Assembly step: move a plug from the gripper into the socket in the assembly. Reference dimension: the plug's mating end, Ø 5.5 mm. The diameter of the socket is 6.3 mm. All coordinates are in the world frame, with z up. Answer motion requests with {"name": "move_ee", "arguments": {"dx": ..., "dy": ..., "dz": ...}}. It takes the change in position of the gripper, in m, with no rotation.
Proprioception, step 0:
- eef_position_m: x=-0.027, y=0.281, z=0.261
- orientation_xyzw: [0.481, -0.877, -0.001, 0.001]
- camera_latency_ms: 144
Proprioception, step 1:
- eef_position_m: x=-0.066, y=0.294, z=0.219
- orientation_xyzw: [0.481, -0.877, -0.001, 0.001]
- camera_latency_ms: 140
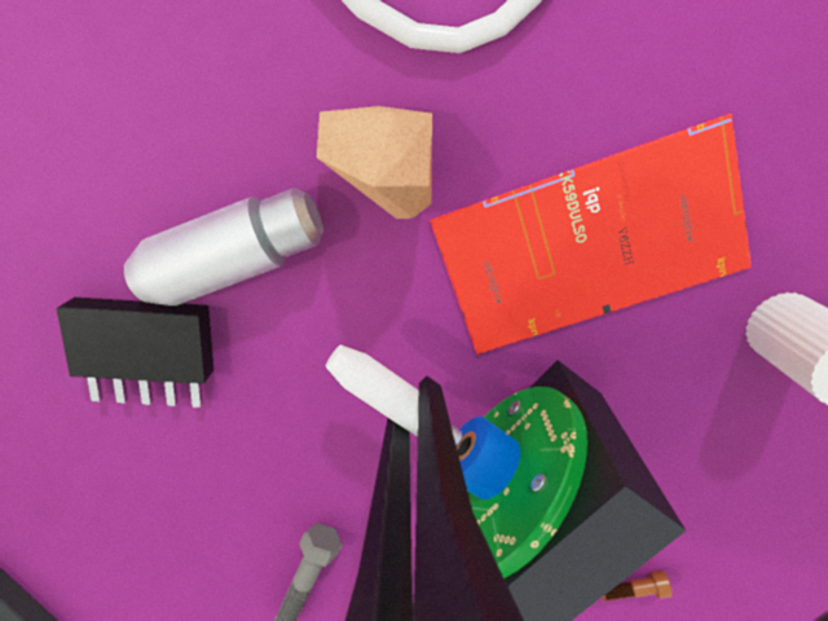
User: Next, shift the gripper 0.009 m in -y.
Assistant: {"name": "move_ee", "arguments": {"dx": 0.000, "dy": -0.009, "dz": 0.000}}
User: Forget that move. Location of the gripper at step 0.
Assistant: x=-0.027, y=0.281, z=0.261
